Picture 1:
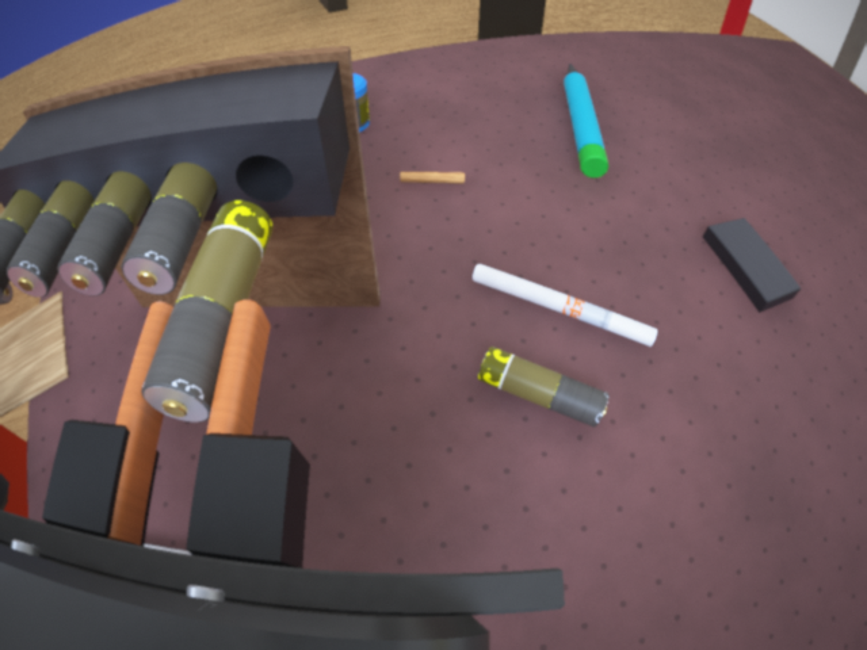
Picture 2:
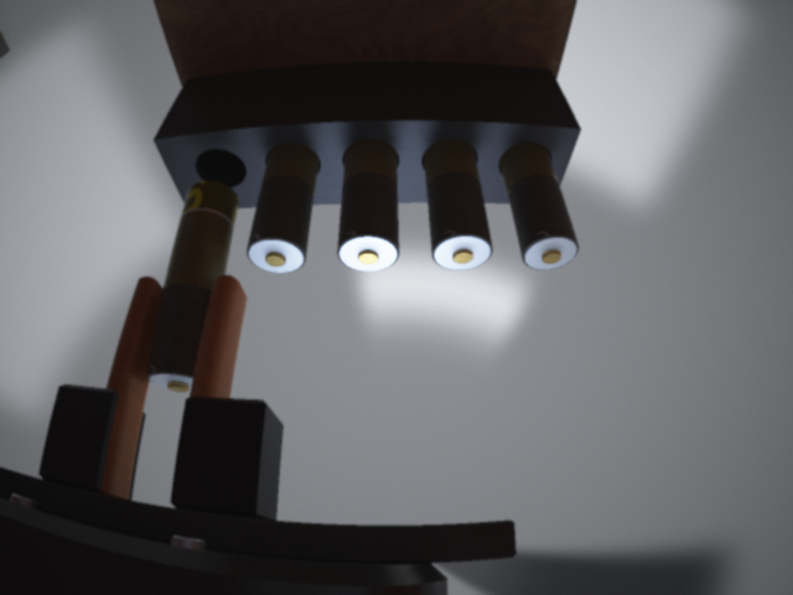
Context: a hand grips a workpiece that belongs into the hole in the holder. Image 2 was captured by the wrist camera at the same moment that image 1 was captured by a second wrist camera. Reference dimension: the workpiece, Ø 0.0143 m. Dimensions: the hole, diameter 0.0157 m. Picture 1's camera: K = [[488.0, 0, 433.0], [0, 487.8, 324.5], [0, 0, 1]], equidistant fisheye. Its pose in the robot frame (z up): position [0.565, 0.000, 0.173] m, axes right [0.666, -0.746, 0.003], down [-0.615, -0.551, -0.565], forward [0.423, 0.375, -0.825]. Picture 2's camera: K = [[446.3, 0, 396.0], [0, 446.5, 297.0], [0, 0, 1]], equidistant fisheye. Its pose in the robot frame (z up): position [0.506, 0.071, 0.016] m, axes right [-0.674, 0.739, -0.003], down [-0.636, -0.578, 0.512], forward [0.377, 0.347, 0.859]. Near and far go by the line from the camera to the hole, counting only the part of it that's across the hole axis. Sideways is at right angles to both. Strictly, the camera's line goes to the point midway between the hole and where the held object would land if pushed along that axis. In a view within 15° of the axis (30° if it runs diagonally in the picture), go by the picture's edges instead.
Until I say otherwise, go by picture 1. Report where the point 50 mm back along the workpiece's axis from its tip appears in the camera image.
(175, 405)
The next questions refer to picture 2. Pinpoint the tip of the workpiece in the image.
(213, 197)
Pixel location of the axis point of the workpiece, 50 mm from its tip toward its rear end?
(178, 383)
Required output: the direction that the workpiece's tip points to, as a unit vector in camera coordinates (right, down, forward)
[-0.04, -0.89, 0.46]
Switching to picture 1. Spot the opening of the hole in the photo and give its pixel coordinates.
(264, 179)
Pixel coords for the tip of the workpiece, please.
(245, 222)
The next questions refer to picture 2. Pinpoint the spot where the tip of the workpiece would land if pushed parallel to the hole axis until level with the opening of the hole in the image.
(224, 162)
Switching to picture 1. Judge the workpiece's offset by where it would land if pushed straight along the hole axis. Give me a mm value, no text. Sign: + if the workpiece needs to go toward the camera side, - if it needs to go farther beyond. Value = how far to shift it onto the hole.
3.0
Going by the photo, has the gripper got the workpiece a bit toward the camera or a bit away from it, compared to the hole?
A bit away from the camera, 3.0 mm.
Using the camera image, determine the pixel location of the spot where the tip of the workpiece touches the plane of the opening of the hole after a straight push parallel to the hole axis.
(259, 186)
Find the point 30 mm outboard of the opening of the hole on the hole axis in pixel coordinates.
(232, 266)
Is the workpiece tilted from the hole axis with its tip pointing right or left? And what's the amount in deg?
right, 3 degrees
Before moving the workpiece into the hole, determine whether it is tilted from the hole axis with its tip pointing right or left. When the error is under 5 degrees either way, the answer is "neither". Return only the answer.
neither
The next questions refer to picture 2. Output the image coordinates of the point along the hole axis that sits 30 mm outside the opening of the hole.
(194, 253)
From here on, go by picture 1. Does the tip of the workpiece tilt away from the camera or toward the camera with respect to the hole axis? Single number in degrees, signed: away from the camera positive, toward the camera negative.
2
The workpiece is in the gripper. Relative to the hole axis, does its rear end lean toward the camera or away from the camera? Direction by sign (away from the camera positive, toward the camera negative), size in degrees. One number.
-2
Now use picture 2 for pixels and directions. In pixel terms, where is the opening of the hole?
(220, 169)
